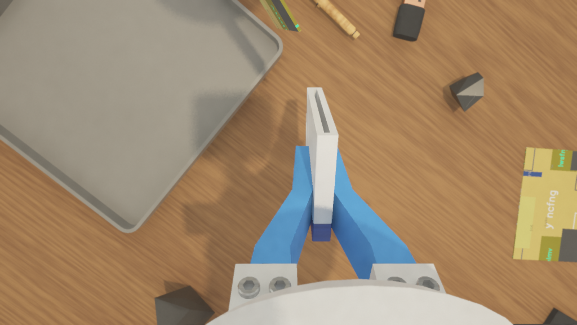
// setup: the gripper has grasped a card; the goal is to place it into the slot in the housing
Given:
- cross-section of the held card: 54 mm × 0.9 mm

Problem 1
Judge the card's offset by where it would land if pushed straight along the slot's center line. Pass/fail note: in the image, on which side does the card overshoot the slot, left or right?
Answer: Left

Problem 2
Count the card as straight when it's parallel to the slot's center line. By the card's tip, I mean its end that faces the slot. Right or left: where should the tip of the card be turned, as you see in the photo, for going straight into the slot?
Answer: left

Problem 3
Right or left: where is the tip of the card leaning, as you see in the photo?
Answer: right

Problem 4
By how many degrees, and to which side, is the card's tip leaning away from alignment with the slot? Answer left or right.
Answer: 33.1 degrees, right

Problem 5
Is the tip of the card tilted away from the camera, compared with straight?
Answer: Yes

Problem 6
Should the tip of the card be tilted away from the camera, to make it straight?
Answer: No

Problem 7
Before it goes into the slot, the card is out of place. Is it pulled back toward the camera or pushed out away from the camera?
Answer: Pulled back

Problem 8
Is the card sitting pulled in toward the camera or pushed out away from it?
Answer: Pulled in toward the camera, 2.2 mm.

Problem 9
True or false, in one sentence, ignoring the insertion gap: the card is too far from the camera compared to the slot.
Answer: False, it is not too far from the camera.
